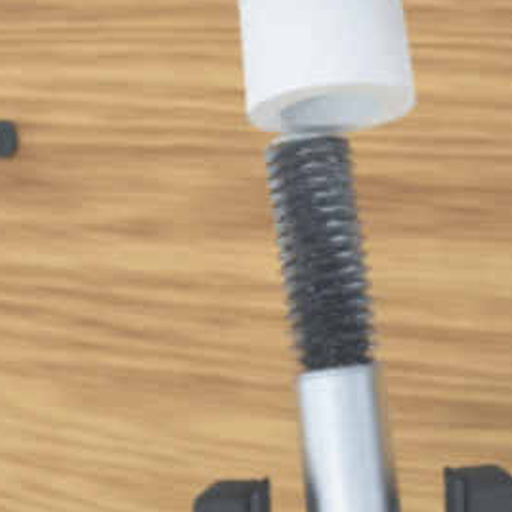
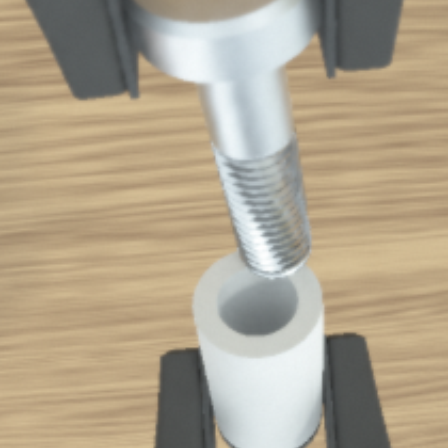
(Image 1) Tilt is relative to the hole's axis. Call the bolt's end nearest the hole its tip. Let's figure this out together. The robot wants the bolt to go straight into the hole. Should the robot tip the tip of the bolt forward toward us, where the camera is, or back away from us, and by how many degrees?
Forward toward us, 2 degrees.
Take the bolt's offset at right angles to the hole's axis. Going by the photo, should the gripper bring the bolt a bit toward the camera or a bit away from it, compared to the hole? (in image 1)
A bit toward the camera, 7.1 mm.
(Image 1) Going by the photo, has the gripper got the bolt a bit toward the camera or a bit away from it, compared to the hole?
A bit away from the camera, 7.1 mm.
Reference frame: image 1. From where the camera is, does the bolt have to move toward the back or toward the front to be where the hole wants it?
front
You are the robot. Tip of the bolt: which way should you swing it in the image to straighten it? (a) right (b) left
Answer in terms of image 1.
a
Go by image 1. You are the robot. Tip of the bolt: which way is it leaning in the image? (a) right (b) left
b
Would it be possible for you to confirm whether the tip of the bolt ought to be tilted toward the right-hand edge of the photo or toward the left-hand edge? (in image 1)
It ought to be tilted toward the right-hand edge.
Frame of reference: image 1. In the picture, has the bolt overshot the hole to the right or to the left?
It has overshot to the left.
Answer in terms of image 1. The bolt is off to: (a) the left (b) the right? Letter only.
a
